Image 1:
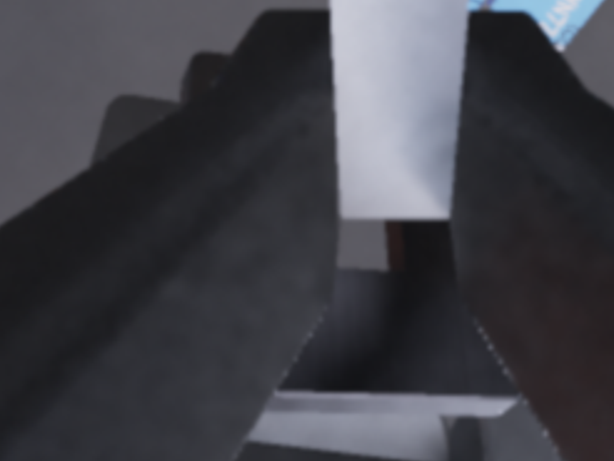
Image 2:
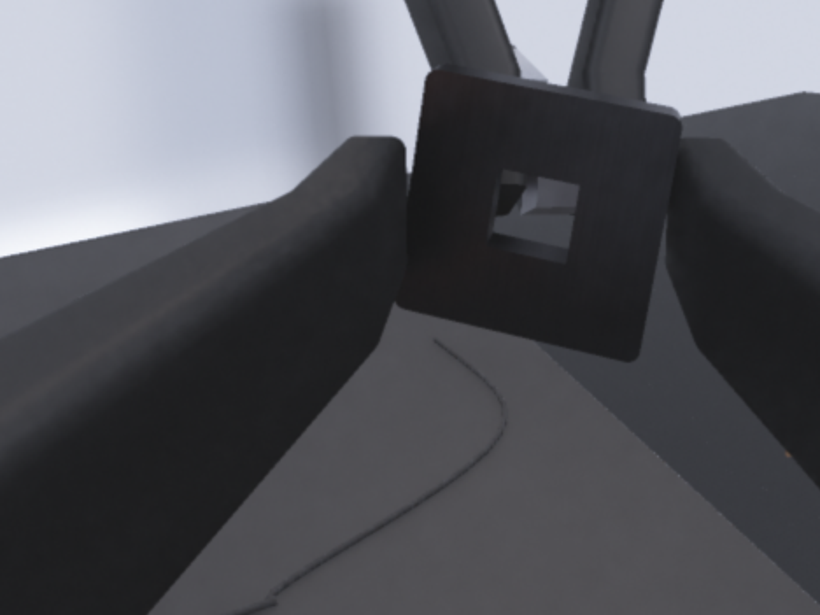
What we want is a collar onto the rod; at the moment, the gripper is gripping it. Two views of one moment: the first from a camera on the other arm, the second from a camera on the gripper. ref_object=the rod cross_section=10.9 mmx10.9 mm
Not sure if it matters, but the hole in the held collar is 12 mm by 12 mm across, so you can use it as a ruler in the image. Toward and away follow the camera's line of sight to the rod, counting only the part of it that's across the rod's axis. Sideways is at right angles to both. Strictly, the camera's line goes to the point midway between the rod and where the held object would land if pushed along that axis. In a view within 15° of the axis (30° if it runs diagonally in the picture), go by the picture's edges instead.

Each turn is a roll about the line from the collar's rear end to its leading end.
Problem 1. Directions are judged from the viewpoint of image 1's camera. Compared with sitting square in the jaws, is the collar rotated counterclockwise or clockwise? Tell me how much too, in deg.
counterclockwise, 9°
